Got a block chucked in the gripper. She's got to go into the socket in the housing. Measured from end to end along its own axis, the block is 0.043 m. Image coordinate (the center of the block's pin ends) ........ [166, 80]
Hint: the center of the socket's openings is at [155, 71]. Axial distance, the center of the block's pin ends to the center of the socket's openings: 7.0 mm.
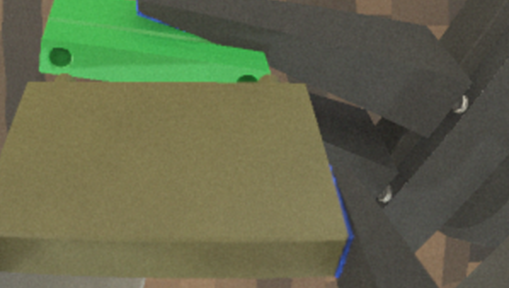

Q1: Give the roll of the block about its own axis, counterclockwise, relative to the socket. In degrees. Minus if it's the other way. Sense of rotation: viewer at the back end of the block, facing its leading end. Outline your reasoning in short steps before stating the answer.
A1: Across its leading end, its midline runs from [55, 81] to [278, 82]
Matched to the socket, that would run from [54, 62] to [274, 99]
So it's rolled about 11° counterclockwise
Final answer: 11
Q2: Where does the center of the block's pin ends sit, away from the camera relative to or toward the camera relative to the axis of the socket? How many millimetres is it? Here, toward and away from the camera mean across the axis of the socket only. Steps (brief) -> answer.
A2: Leading end at [166, 80], socket at [155, 71]
Gap along the axis ≈ 7.0 mm
Pushed straight in, it lands at [165, 61]
Its miss has a component of 9.8 px toward the camera
Scale that way ≈ 4.15 px/mm
Offset = 9.8 / 4.15 = 2.4 mm
Final answer: 2.4 mm toward
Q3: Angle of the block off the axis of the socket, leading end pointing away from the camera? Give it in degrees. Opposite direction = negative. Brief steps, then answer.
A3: Leading end at [166, 80]
30 mm back along its center line: [162, 192]
If it were straight, that would be at [171, 194]
The difference has a component of 2.7 px toward the camera
At about 4.65 px/mm, that's 2.7 / 4.65 = 0.6 mm
Its back end leans asin(0.6 / 30) = 1° that way, so its leading end points away from the camera
Final answer: 1
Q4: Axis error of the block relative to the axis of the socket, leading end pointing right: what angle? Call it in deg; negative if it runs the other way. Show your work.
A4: Leading end at [166, 80]
30 mm back along its center line: [162, 192]
If it were straight, that would be at [171, 194]
The difference has a component of 9.0 px left
At about 6.68 px/mm, that's 9.0 / 6.68 = 1.3 mm
Its back end leans asin(1.3 / 30) = 2° that way, so its leading end points right
Final answer: 2
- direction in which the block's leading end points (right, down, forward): [0.04, -0.61, 0.79]
